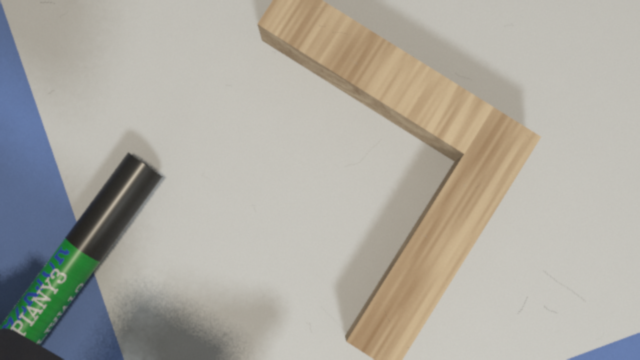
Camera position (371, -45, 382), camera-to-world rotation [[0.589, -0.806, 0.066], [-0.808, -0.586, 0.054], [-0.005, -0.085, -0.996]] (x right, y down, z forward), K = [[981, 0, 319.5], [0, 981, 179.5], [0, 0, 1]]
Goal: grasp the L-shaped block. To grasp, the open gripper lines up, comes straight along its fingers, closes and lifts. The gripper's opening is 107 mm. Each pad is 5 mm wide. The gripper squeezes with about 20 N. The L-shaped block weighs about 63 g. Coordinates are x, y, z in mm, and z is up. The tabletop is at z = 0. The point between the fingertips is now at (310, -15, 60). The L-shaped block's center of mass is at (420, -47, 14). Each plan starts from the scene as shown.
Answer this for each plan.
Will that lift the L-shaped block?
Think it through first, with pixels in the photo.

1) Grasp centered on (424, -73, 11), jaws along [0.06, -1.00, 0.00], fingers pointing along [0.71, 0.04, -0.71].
Open fingertips: (349, 118) and (589, 270)
Their height above the table: 11 mm
Way in: clear.
The fingers overlap it by 26 mm from their tips.
Width at the pads: 19 mm
Once gripped, the pads press on it head-on.
Weight: about 63 g
Center of mass: (408, 160)
The pads can hold that.
Answer: Yes.

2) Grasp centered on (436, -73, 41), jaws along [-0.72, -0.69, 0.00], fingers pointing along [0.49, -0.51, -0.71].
Open fingertips: (478, 10) and (523, 312)
Their height above the table: 41 mm
Way in: clear.
Between the pads: nothing. They close 16 mm short of it.
Answer: No.

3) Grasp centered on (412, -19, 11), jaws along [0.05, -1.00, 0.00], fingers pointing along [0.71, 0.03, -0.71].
Open fingertips: (217, 60) and (452, 212)
Their height above the table: 11 mm
Way in: a finger hits the L-shaped block at (444, 273).
Answer: No.

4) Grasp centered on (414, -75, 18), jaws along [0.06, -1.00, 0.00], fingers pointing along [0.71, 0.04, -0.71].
Open fingertips: (339, 139) and (584, 295)
Their height above the table: 18 mm
Way in: clear.
The fingers overlap it by 16 mm from their tips.
Width at the pads: 19 mm
Once gripped, the pads press on it head-on.
Weight: about 63 g
Center of mass: (408, 160)
The pads can hold that.
Answer: Yes.

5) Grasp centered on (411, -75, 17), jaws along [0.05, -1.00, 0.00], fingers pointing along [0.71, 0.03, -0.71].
Open fingertips: (333, 145) and (576, 303)
Their height above the table: 17 mm
Way in: clear.
The fingers overlap it by 16 mm from their tips.
Width at the pads: 19 mm
Once gripped, the pads press on it head-on.
Weight: about 63 g
Center of mass: (408, 160)
The pads can hold that.
Answer: Yes.

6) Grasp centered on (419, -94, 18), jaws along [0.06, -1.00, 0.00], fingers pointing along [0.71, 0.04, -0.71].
Open fingertips: (387, 157) and (633, 313)
Their height above the table: 18 mm
Way in: clear.
The fingers overlap it by 16 mm from their tips.
Width at the pads: 20 mm
Once gripped, the pads press on it head-on.
Weight: about 63 g
Center of mass: (408, 160)
The pads can hold that.
Answer: Yes.
